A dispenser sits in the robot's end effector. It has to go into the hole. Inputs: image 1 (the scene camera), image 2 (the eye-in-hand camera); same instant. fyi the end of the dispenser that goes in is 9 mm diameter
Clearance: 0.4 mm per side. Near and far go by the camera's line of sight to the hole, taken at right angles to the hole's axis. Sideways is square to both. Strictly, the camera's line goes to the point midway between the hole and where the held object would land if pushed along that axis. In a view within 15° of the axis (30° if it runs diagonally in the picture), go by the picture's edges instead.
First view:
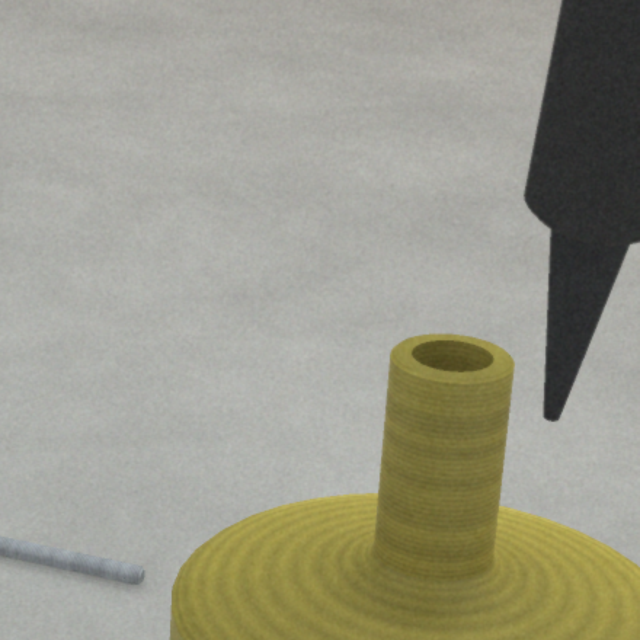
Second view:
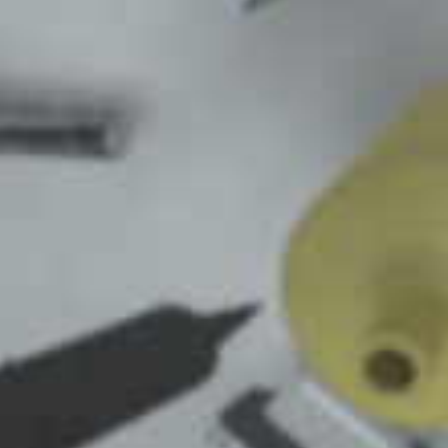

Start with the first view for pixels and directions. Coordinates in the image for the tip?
(551,416)

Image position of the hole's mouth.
(452,355)

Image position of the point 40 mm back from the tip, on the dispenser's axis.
(622,86)

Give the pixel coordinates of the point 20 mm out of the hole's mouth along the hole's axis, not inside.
(468,197)

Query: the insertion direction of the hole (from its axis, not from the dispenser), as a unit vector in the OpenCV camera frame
[-0.03, 0.92, 0.40]

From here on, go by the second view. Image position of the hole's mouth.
(389,371)

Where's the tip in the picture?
(259,306)

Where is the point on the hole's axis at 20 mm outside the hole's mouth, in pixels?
(361,421)

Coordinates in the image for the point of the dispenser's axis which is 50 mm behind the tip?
(89,387)

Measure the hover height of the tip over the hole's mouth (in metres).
0.0035 m

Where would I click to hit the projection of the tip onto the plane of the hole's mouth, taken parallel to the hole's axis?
(265,299)

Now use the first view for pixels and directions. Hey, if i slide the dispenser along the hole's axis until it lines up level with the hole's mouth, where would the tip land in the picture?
(547,446)

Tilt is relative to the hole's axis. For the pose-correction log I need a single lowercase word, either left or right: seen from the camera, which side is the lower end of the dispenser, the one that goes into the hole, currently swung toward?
left

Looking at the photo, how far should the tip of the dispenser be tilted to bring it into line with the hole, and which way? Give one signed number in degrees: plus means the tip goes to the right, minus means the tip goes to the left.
4°

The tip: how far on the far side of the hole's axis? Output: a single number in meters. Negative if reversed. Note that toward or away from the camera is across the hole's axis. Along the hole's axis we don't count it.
-0.0231

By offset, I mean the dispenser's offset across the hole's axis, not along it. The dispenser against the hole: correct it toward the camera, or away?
away

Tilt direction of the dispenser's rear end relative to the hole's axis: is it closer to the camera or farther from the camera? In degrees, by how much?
closer, 10°

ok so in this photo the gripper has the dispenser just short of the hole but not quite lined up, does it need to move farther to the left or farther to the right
farther to the left

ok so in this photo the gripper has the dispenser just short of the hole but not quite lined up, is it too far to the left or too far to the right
too far to the right
